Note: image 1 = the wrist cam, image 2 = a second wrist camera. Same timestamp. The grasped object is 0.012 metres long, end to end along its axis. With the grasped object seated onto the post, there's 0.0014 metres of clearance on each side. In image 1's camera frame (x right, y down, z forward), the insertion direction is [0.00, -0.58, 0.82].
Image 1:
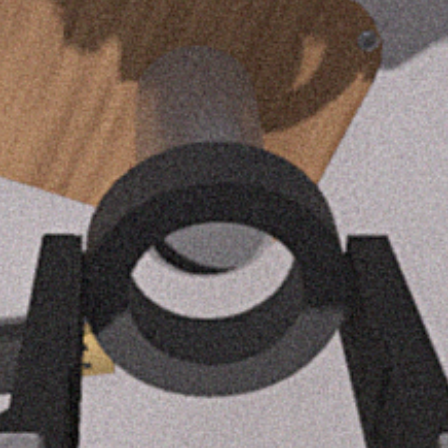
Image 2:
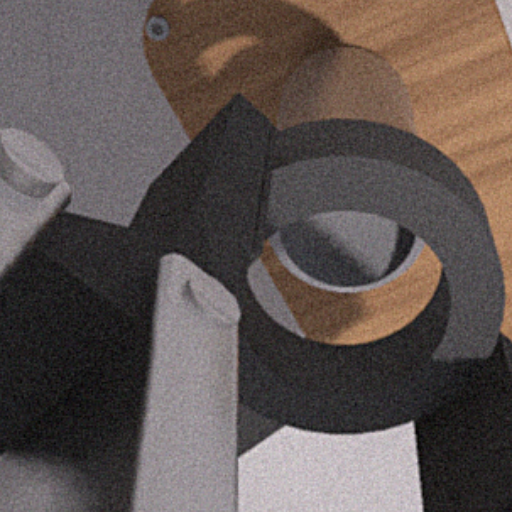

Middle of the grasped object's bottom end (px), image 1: (210, 251)
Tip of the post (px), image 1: (207, 226)
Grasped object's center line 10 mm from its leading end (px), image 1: (214, 289)
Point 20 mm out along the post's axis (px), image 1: (215, 299)
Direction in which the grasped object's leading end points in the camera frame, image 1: [0.00, -0.58, 0.82]
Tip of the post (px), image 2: (348, 227)
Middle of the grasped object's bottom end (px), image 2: (343, 261)
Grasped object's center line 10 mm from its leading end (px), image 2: (344, 300)
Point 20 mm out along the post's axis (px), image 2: (350, 300)
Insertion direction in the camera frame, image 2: [-0.03, -0.58, 0.82]
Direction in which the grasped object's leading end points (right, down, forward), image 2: [-0.03, -0.57, 0.82]
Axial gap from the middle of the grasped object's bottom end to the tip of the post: 9 mm
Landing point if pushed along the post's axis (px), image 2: (343, 232)
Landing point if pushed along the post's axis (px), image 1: (207, 221)
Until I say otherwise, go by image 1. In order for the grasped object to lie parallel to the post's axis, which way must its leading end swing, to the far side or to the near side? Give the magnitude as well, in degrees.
0°
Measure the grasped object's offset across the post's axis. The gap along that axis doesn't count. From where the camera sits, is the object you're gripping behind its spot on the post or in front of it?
In front
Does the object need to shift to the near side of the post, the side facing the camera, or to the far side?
far
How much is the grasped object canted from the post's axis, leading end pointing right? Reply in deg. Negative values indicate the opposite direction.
0
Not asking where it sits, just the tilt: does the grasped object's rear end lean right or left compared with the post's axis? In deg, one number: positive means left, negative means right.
0
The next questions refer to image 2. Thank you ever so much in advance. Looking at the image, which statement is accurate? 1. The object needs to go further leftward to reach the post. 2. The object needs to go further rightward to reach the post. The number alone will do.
2
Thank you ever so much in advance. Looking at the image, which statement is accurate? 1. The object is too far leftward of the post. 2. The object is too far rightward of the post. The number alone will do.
1
